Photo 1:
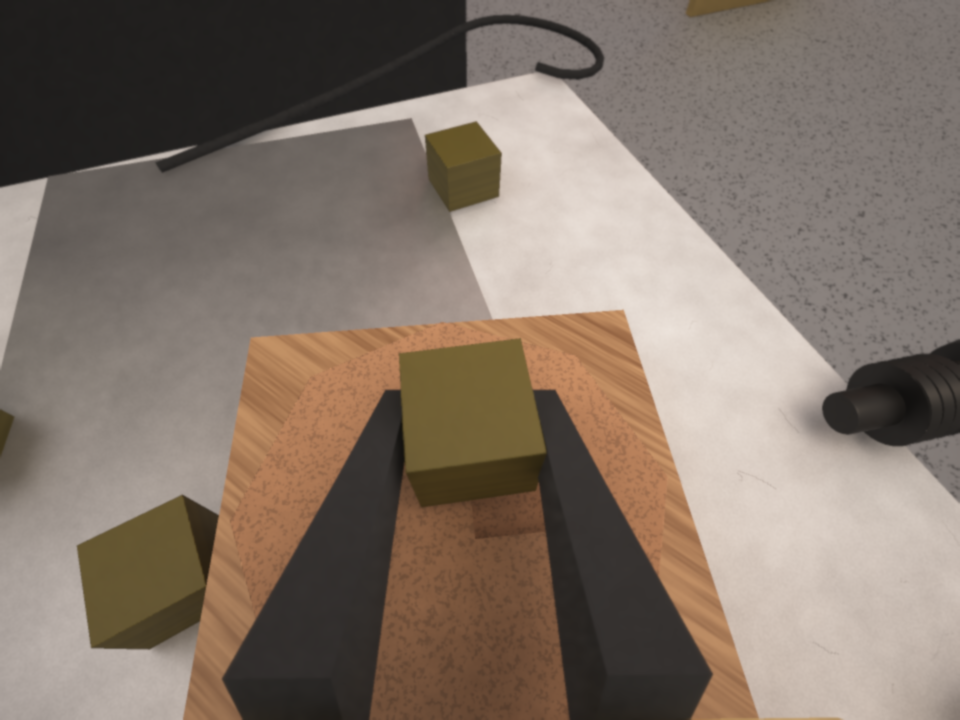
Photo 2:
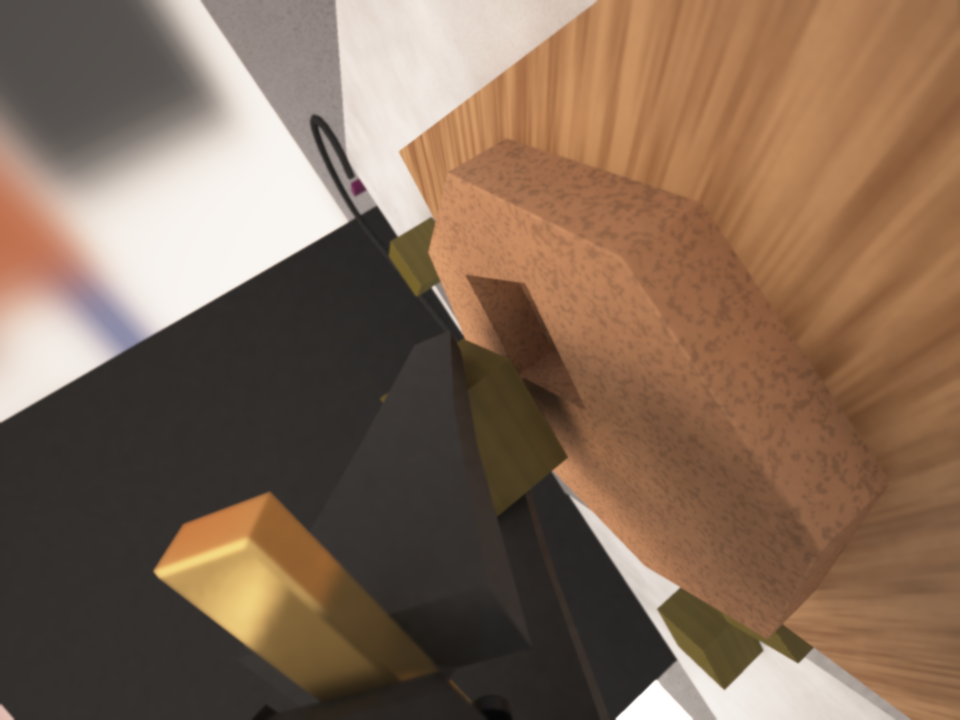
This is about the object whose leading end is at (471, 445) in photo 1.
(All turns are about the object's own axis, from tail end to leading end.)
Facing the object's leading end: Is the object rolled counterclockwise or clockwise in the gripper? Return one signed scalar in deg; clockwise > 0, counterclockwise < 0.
+7.5
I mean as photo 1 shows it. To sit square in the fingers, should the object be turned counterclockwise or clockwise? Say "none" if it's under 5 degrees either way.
clockwise
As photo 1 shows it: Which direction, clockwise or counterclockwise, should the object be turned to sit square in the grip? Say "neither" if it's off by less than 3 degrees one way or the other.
clockwise
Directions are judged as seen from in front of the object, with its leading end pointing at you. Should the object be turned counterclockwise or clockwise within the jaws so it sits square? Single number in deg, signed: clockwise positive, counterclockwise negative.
-7.5
